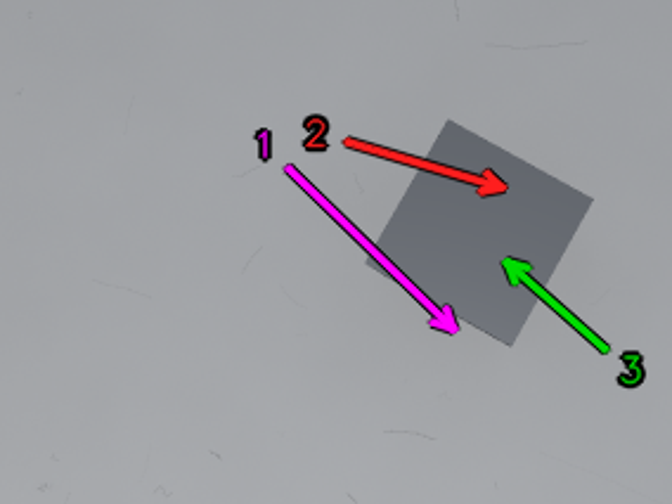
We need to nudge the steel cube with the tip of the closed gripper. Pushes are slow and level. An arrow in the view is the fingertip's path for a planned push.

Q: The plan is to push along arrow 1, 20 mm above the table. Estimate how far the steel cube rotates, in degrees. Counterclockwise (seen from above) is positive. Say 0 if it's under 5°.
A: 60
